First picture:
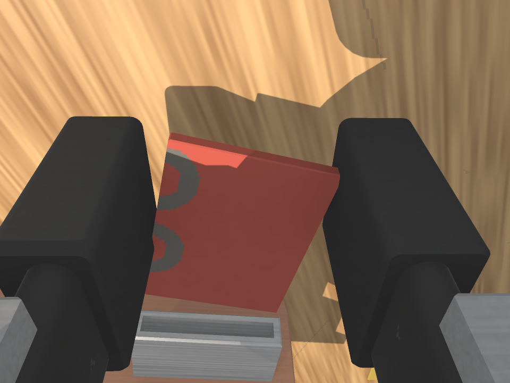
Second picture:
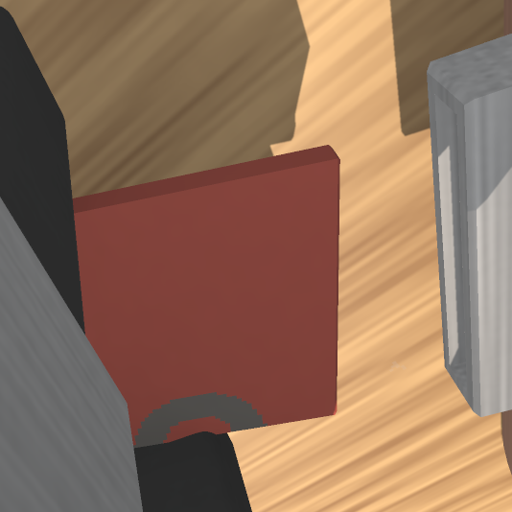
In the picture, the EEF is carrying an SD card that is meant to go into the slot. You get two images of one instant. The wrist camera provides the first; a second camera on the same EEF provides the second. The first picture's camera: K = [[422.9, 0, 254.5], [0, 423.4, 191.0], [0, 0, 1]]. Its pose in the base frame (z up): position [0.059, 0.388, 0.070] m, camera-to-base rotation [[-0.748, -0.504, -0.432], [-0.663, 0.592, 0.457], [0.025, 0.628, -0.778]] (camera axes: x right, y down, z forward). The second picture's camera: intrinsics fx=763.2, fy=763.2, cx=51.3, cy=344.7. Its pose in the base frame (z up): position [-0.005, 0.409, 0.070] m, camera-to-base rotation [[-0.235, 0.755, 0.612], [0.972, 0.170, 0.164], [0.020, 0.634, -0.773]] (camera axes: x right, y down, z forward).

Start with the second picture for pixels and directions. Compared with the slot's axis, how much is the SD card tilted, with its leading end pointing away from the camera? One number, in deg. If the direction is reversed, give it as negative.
5
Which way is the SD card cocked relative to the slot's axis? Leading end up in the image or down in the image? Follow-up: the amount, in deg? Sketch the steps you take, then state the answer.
Leading end at [334, 294]
10 mm back along its center line: [202, 319]
If it were straight, that would be at [205, 332]
The difference has a component of 13.6 px up in the image
At about 12.83 px/mm, that's 13.6 / 12.83 = 1.1 mm
Its tail end leans asin(1.1 / 10) = 6° that way, so its leading end points down in the image
So: down, 6°
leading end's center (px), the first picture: [211, 299]
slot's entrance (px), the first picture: [208, 326]
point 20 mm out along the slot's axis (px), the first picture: [216, 255]
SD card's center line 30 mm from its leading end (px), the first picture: [255, 166]
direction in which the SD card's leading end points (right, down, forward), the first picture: [-0.26, 0.76, 0.60]
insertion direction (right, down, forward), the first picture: [-0.13, 0.77, 0.62]
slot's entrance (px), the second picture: [452, 260]
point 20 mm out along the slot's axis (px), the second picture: [187, 337]
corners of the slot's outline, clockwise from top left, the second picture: [434, 93], [456, 114], [467, 393], [449, 366]
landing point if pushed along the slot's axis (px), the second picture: [452, 260]
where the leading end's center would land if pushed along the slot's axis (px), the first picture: [208, 326]
